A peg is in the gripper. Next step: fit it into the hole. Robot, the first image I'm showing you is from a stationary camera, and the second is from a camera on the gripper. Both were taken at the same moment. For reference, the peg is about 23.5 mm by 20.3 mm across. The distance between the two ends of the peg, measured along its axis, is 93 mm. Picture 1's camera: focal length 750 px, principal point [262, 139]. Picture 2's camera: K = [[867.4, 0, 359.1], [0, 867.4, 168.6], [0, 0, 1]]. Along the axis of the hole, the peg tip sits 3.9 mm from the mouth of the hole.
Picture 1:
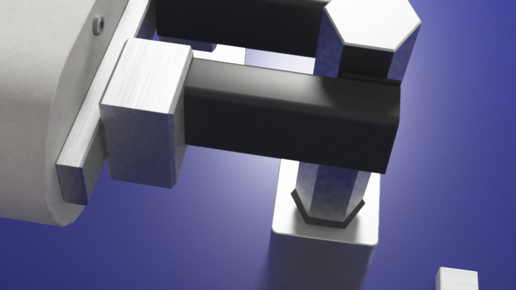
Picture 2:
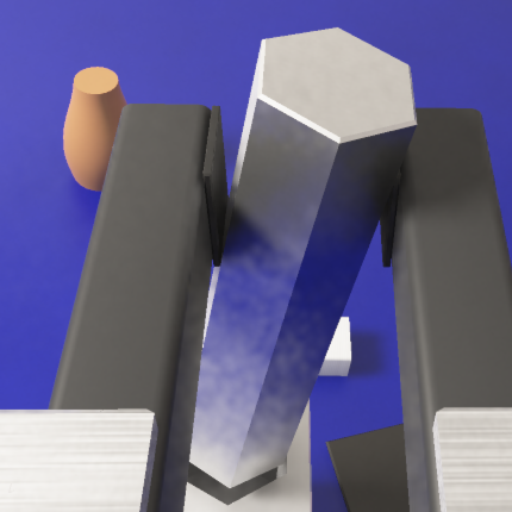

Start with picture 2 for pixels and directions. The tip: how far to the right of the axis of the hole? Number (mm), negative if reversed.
+0.4
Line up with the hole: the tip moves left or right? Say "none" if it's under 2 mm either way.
none
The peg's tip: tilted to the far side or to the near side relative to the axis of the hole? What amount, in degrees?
0°
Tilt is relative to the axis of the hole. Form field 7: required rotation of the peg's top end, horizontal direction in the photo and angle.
Left, 6°
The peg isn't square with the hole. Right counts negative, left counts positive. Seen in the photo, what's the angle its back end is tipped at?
-6°
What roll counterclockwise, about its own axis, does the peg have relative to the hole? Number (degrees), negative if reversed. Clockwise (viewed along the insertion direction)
-2
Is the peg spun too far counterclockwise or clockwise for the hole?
Clockwise
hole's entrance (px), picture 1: [327, 198]
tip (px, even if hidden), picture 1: [328, 193]
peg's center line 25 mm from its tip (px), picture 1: [337, 156]
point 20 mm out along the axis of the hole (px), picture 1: [334, 165]
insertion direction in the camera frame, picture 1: [-0.05, 0.60, 0.80]
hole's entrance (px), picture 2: [230, 442]
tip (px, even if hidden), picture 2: [233, 433]
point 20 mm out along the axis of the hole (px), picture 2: [234, 390]
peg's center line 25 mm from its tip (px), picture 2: [253, 365]
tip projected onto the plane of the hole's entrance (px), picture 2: [232, 442]
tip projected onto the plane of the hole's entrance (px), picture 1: [327, 199]
